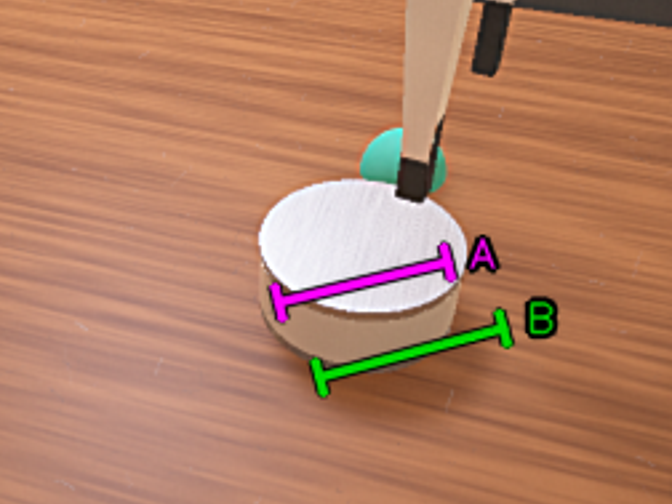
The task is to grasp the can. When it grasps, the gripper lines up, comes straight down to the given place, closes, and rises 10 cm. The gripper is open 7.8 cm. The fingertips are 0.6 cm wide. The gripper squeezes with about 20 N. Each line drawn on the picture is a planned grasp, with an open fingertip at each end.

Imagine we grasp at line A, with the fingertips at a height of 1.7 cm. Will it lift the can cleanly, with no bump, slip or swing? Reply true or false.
false
